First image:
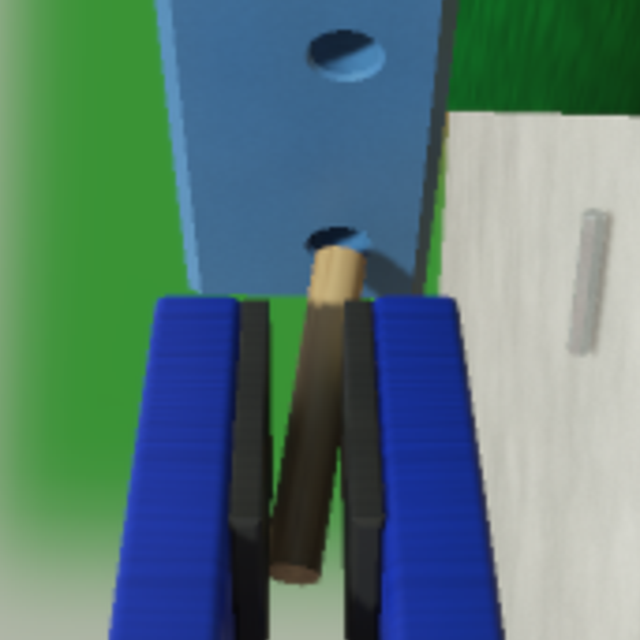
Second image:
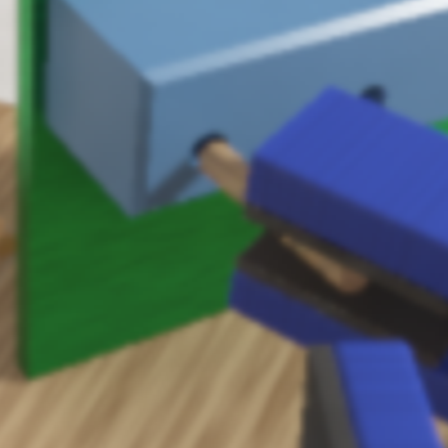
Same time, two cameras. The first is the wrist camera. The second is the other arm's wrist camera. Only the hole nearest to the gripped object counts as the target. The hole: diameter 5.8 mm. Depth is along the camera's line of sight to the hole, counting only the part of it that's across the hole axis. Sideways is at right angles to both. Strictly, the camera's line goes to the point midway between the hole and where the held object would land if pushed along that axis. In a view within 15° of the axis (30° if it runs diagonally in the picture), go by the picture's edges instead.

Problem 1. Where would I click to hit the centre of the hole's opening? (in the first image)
(339,245)
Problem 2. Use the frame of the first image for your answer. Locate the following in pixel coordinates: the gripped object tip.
(340,260)
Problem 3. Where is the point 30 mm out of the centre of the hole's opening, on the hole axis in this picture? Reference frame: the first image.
(331,524)
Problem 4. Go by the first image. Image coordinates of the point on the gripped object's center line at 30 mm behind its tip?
(297,539)
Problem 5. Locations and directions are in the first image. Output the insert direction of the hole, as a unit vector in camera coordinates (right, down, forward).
[0.03, -0.79, 0.61]
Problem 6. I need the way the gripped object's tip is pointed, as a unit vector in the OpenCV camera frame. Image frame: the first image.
[0.14, -0.78, 0.60]
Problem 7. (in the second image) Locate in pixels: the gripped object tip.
(213,158)
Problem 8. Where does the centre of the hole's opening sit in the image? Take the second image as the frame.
(208,151)
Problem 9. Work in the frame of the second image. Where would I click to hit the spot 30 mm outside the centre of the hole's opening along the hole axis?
(331,271)
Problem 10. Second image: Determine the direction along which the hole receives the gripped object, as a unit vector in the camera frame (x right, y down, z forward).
[-0.48, -0.53, 0.70]
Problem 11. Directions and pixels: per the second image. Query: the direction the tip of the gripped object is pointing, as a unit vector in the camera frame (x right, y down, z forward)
[-0.48, -0.45, 0.75]
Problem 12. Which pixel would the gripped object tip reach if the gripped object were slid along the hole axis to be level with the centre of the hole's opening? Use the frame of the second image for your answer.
(207,152)
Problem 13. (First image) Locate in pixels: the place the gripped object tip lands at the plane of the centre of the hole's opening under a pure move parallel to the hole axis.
(340,246)
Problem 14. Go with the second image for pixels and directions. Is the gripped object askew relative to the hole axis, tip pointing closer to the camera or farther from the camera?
farther
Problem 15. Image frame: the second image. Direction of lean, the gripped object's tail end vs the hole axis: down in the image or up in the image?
up
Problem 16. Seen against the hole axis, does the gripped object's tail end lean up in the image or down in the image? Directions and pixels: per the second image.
up
